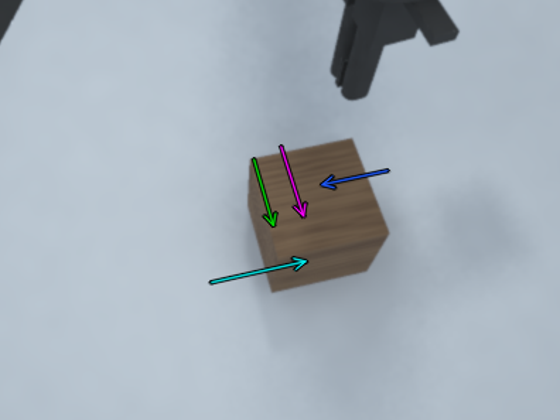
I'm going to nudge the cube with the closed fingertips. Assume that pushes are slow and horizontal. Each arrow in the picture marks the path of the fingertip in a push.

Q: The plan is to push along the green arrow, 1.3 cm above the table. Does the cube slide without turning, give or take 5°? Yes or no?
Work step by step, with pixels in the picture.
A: The push goes from (253, 159) to (273, 225).
In the picture, it goes mostly down.
The center of mass is at (310, 217). Projected to the push's height, it's at (307, 227).
The push's line passes left of the center of mass.
Pushing down, left of the center of mass, turns it counterclockwise.
Answer: No
